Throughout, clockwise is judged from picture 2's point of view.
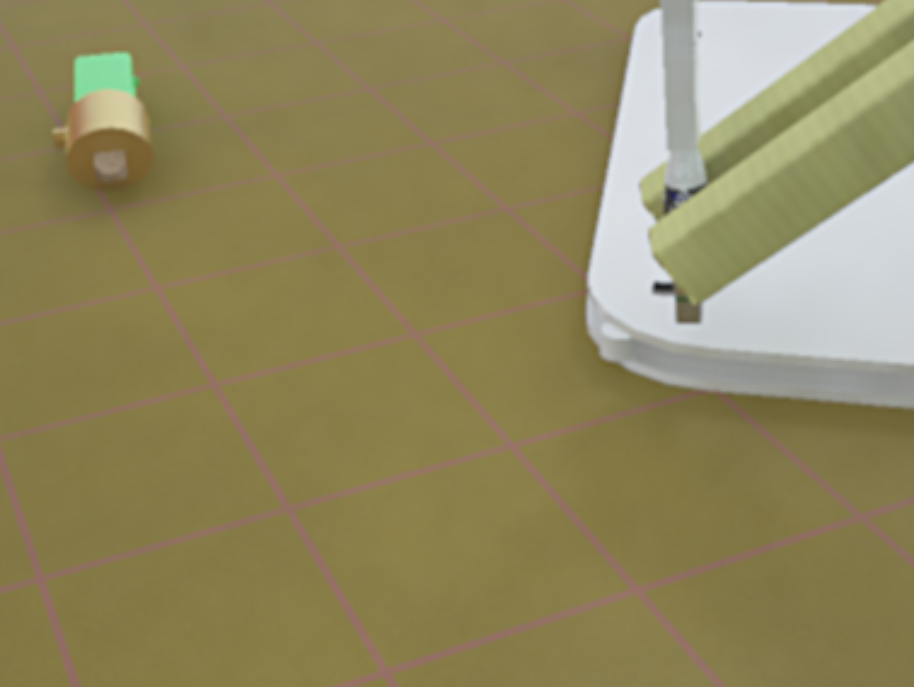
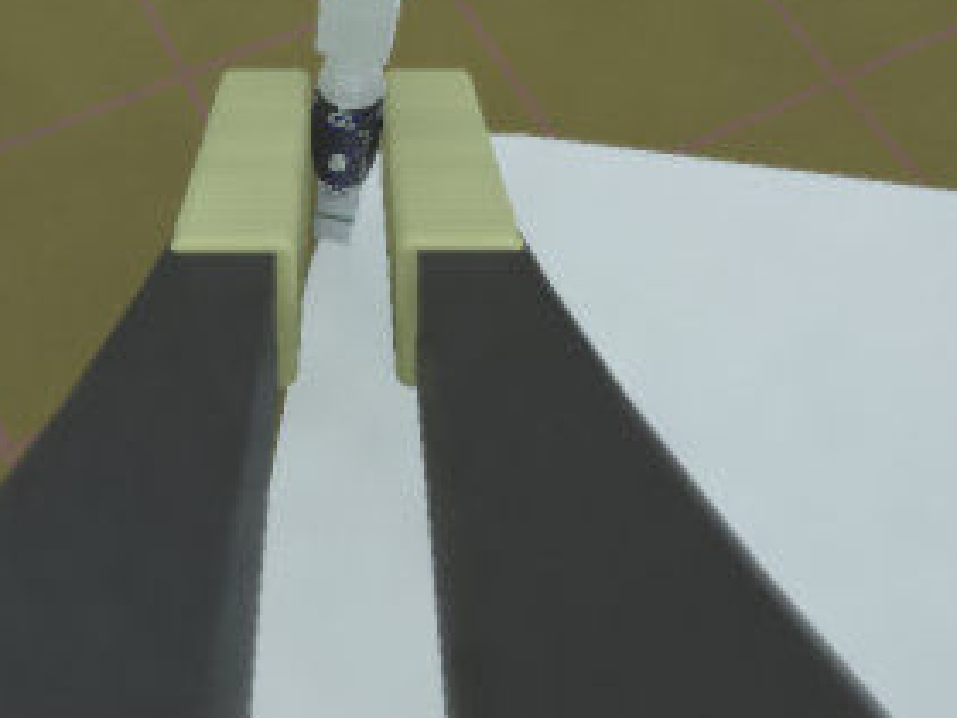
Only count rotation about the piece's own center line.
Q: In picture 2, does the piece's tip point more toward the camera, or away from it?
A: away

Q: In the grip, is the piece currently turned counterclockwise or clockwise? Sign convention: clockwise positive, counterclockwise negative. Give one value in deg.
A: 12
